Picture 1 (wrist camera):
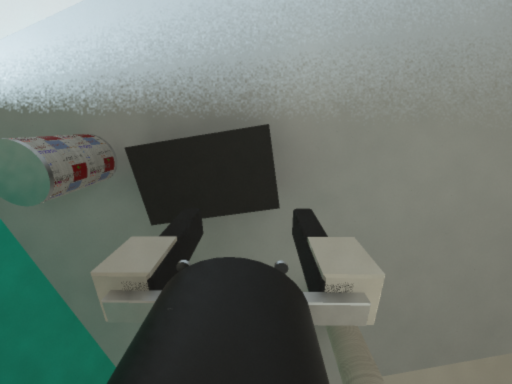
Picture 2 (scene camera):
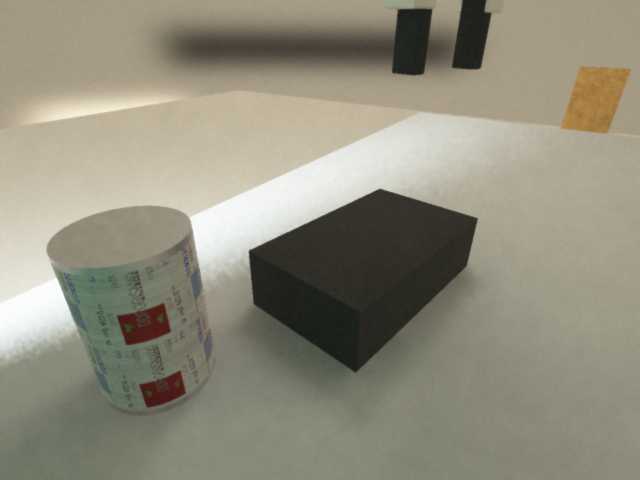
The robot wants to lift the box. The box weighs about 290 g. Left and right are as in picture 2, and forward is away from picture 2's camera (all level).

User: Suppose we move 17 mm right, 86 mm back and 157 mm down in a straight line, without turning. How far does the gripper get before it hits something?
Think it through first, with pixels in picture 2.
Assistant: Path of the gripper's tip: [438, 71] to [457, 290]
Height above the table: 183 mm to 25 mm
After 147 mm, a finger hits the box at [417, 259].
Answer: About 147 mm
